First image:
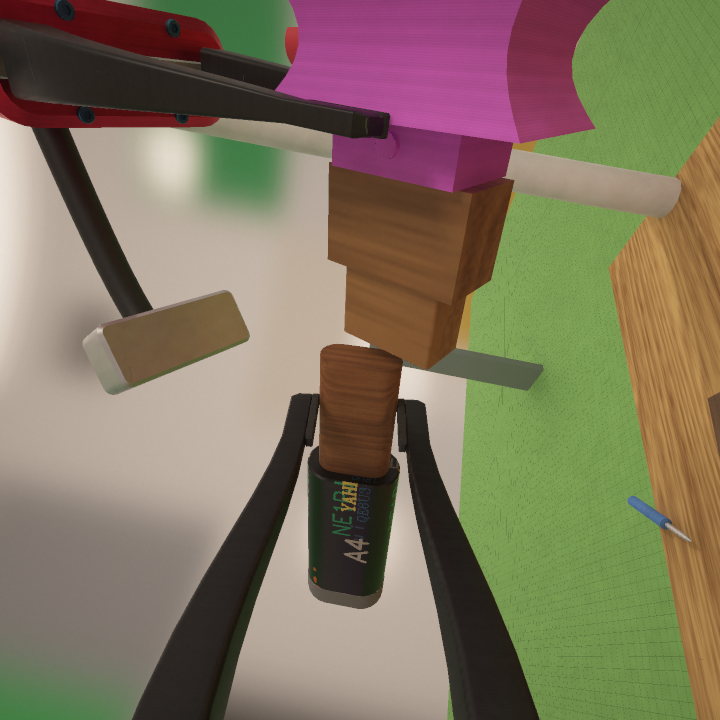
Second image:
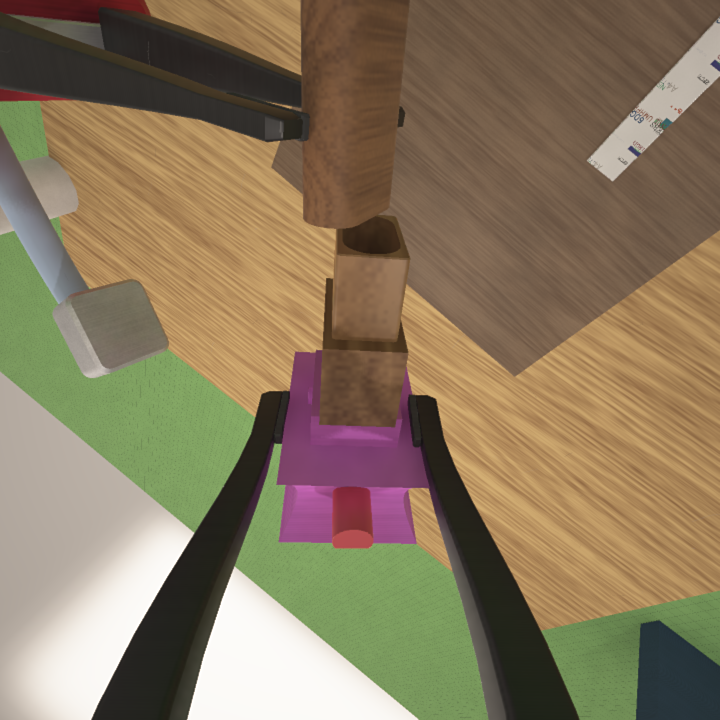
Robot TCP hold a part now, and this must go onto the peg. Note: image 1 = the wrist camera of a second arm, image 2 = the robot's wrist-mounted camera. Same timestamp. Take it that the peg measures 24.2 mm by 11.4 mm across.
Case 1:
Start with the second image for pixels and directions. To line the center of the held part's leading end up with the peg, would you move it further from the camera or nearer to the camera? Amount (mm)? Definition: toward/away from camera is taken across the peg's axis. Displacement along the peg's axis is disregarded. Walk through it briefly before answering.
The second image: leading end at (370,232), peg at (348,211)
The first image: leading end at (398,339), peg at (361,356)
Let g be the gap along the axis, d the offset away from the second image's camera, and s the offset to the right in the second image
s ≈ 4.9 mm
In the second image it looks 4.4 mm out along the axis: 0.96 g - 0.28 d + 0.01 s = 4.4
In the first image it looks 10.1 mm across the axis (right is positive): 0.83 d + 0.56 s = 10.1
Solving: g = 7.1 mm, d = 8.9 mm
So: 8.9 mm nearer
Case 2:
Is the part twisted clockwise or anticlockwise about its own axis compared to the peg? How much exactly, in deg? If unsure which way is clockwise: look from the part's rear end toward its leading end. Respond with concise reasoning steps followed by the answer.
Across its leading end, its midline runs from (336,230) to (403,234)
Matched to the peg, that would run from (341,224) to (400,240)
So it's rolled about 31° clockwise
So: 31 degrees clockwise
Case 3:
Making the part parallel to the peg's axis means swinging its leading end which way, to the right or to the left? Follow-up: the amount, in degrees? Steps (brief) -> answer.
Leading end at (370,232)
50 mm back along its center line: (353,396)
If it were straight, that would be at (357,398)
The difference has a component of 3.8 px to the left
At about 3.36 px/mm, that's 3.8 / 3.36 = 1.1 mm
Its rear end leans asin(1.1 / 50) = 1° that way, so its leading end points to the right
So: 1 degree left
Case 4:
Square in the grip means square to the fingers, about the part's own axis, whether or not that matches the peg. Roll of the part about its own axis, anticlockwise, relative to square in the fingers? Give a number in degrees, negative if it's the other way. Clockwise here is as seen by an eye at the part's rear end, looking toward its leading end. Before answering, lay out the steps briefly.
Across its leading end, its midline runs from (336,230) to (403,234)
Square in the fingers, that would run from (336,229) to (403,235)
So it's rolled about 2° clockwise
So: -2
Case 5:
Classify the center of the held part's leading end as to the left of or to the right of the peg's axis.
Right
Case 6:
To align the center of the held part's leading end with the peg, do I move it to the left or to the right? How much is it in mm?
4.9 mm left
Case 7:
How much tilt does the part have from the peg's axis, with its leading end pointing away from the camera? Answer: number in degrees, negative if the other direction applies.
-1
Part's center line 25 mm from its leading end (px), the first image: (409,253)
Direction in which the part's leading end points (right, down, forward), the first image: [-0.05, 0.83, 0.56]
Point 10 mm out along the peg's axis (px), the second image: (346,257)
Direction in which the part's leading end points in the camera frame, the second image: [0.08, -0.81, -0.58]
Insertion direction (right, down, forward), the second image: [0.06, -0.82, -0.57]
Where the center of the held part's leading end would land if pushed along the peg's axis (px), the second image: (372,201)
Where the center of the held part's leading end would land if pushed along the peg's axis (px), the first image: (396,360)
